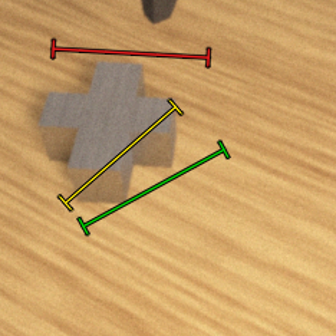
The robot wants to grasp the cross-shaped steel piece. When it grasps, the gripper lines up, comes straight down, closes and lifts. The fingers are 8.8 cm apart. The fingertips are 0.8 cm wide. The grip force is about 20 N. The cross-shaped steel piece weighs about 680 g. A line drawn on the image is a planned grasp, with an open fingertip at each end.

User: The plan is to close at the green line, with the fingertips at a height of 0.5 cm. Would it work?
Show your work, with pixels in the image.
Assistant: Open fingertips: (83, 226) and (223, 149)
Way in: clear.
The fingers overlap it by 2.2 cm from their tips.
They meet a corner or a slope.
That's too steep for friction to hold.
Answer: No
